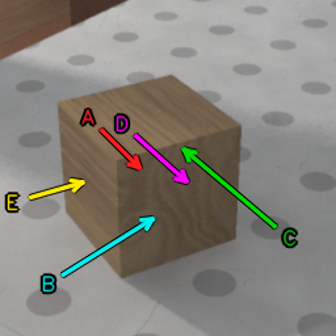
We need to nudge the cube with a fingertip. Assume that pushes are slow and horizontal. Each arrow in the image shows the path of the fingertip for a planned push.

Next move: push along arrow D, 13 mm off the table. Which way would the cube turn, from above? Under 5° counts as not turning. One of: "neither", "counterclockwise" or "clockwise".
clockwise
